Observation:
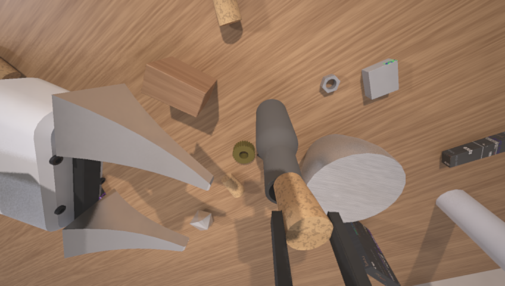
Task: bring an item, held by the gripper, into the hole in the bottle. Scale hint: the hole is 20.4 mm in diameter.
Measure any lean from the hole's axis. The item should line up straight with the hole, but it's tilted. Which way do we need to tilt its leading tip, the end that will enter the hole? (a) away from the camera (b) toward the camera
b
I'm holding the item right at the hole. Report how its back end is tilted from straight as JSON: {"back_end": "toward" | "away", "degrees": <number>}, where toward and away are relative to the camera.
{"back_end": "toward", "degrees": 4}
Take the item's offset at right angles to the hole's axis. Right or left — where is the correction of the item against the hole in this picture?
Left
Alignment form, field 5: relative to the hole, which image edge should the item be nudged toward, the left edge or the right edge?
Left edge
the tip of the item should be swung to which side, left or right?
right
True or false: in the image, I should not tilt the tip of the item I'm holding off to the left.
True
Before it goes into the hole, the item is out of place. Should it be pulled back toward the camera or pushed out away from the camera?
Pushed out
